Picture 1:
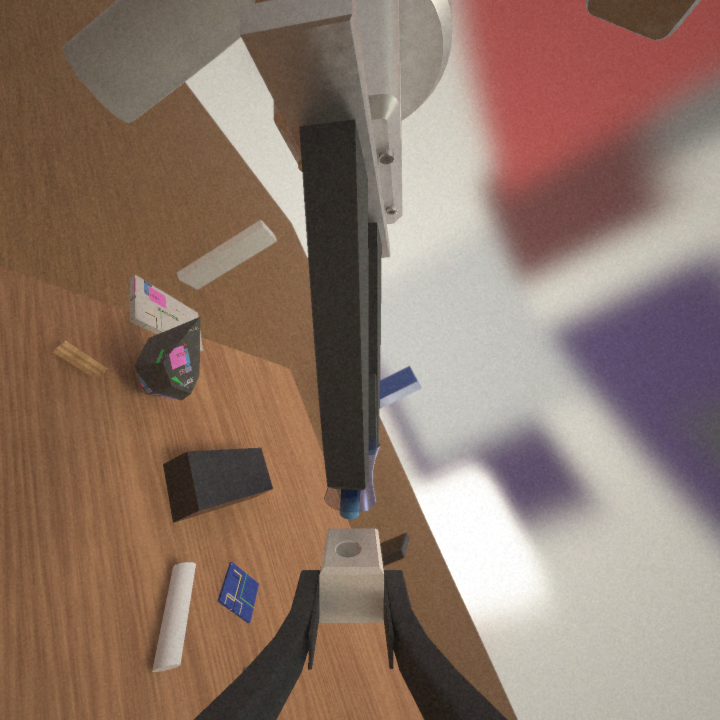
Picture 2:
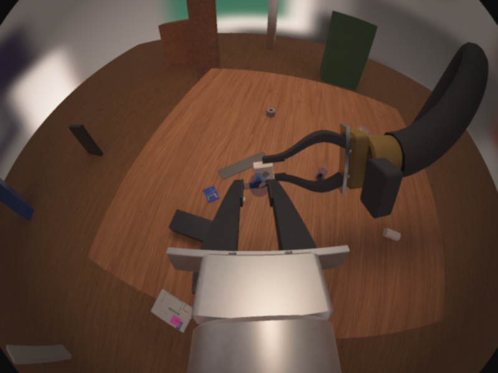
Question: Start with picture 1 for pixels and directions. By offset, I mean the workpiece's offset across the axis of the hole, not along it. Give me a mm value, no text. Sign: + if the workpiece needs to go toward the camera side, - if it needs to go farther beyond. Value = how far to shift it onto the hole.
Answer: 9.3
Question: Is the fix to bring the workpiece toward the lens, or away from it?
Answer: Toward the lens, 9.3 mm.
